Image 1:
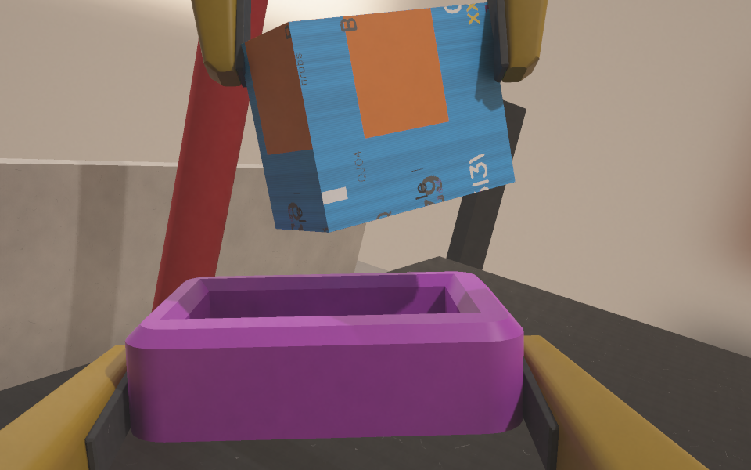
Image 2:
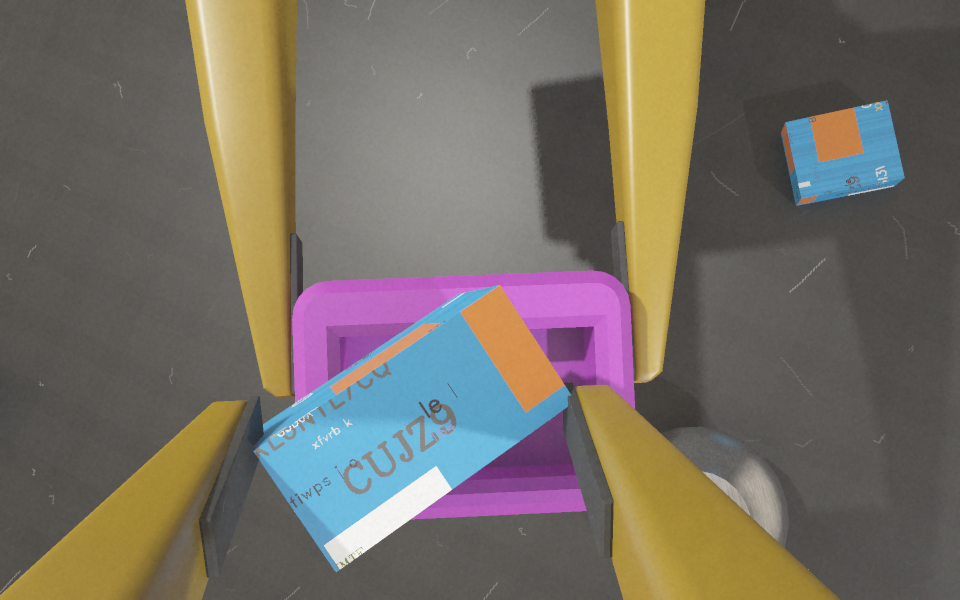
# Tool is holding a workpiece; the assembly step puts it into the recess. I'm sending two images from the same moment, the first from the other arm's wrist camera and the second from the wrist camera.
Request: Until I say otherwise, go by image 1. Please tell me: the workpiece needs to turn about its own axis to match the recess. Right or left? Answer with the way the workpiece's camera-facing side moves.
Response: Left
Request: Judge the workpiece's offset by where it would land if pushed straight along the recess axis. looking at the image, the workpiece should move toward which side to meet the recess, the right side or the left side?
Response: the left side
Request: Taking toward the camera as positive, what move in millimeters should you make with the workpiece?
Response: -1.8 mm
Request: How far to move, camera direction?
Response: 1.8 mm away from the camera.
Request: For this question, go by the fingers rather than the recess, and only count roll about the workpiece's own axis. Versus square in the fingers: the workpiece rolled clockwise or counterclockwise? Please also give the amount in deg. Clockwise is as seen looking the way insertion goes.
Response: 31° counterclockwise
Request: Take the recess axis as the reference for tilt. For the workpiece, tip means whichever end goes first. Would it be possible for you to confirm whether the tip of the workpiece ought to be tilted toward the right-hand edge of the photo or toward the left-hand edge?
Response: It ought to be tilted toward the left-hand edge.
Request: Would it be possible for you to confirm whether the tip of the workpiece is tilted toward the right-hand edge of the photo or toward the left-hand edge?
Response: It is tilted toward the right-hand edge.
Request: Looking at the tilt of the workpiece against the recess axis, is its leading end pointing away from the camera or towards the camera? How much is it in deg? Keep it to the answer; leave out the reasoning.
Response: 0°
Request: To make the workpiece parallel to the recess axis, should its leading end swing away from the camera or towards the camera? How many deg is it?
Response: 0°
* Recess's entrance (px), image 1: (324, 293)
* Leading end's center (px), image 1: (397, 205)
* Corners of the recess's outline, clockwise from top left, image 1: (208, 280), (444, 275), (465, 309), (176, 315)
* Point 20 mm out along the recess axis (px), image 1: (321, 177)
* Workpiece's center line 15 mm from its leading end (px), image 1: (381, 115)
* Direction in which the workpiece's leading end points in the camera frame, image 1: [0.18, 0.97, 0.15]
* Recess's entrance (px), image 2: (470, 406)
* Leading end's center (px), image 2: (393, 406)
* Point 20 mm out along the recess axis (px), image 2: (474, 418)
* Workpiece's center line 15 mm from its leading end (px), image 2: (405, 415)
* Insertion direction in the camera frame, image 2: [-0.03, 0.03, 1.00]
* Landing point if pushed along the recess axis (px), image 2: (397, 398)
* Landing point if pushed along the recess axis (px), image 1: (398, 294)
